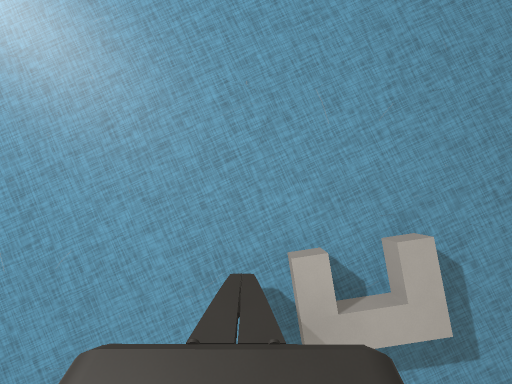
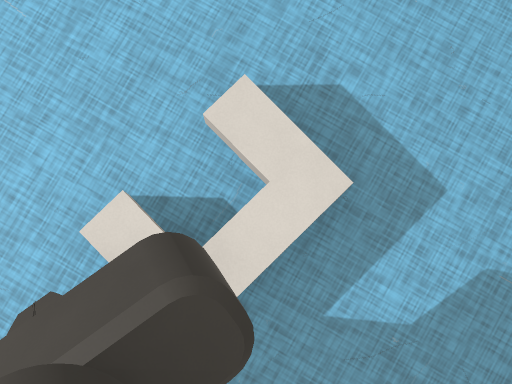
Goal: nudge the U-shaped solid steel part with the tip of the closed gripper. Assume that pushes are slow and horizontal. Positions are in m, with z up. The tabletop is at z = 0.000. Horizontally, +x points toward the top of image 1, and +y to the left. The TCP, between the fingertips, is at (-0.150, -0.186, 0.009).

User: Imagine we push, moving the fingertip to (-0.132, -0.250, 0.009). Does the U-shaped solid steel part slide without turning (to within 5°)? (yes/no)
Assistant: no
